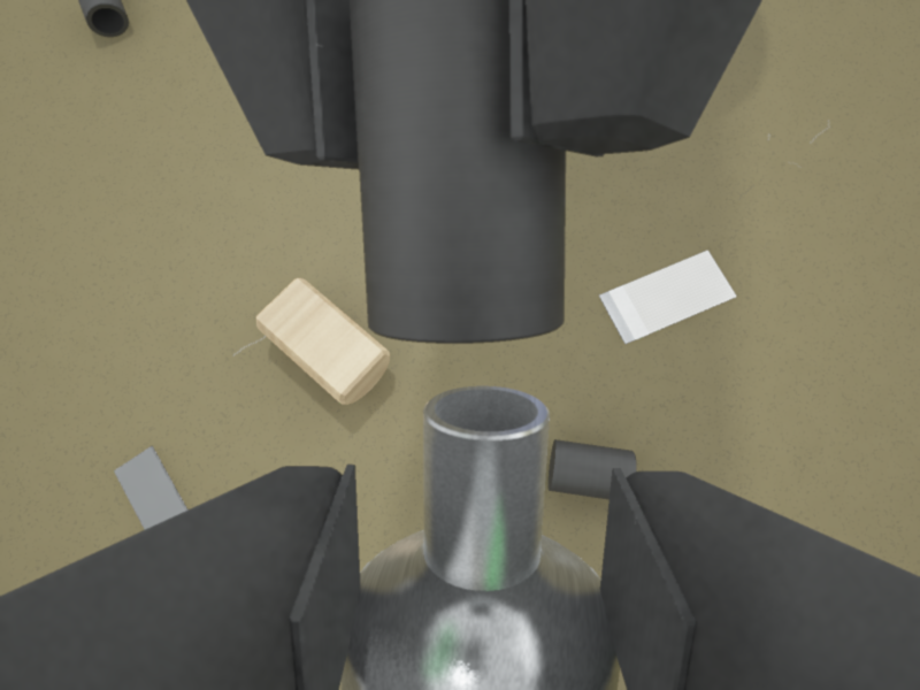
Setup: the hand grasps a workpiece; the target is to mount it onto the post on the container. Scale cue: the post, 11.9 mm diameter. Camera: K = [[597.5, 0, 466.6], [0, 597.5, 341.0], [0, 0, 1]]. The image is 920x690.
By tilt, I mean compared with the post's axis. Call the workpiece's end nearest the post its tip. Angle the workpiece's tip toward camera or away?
away
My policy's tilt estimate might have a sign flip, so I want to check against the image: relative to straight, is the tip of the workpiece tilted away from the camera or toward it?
The tip is tilted toward the camera.
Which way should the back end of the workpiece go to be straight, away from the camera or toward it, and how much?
Toward the camera, 6 degrees.
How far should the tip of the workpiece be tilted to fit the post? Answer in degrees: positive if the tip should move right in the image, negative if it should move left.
-2°
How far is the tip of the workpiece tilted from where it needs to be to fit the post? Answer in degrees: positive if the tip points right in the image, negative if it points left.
+2°
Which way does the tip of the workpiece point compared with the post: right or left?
Right
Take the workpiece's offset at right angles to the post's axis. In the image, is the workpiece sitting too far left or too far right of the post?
Left
